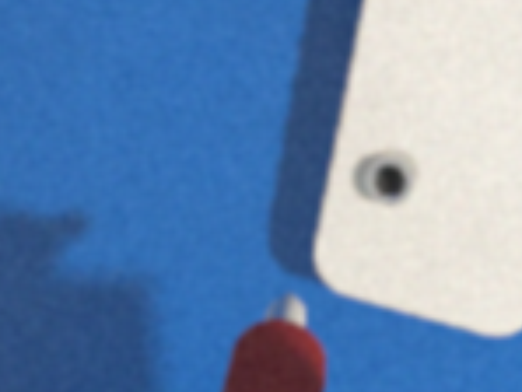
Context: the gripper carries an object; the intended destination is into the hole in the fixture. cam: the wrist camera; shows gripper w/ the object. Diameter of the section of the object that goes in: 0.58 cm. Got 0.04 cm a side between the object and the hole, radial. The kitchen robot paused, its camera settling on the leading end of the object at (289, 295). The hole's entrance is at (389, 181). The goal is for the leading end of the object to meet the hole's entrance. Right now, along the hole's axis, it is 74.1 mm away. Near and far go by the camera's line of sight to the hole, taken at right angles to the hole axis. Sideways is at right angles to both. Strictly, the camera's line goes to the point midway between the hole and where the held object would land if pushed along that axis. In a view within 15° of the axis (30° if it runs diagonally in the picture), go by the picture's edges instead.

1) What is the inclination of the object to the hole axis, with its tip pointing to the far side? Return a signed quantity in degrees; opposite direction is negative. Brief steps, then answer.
Tip at (289, 295)
30 mm back along its center line: (277, 371)
If it were straight, that would be at (241, 371)
The difference has a component of 17.4 px to the near side
At about 6.51 px/mm, that's 17.4 / 6.51 = 2.7 mm
Its tail end leans asin(2.7 / 30) = 5° that way, so its tip points to the far side
Answer: 5
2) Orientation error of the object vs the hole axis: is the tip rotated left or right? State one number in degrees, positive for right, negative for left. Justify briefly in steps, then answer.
Tip at (289, 295)
30 mm back along its center line: (277, 371)
If it were straight, that would be at (241, 371)
The difference has a component of 31.3 px right
At about 7.44 px/mm, that's 31.3 / 7.44 = 4.2 mm
Its tail end leans asin(4.2 / 30) = 8° that way, so its tip points left
Answer: -8
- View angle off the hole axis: 17°
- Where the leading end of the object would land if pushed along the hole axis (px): (368, 172)
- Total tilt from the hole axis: 10°
